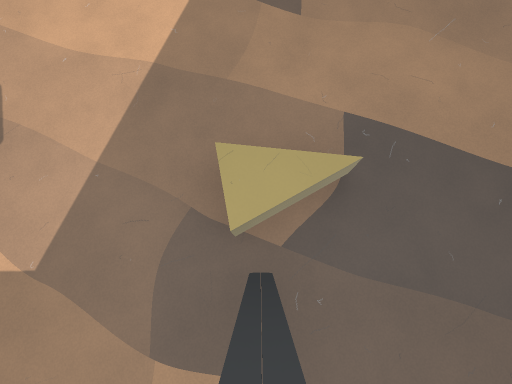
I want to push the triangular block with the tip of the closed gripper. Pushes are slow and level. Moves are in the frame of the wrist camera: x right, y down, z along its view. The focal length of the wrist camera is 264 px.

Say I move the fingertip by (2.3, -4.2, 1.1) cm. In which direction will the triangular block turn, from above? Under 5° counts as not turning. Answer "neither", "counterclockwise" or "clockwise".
counterclockwise

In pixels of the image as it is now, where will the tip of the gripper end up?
(316, 168)
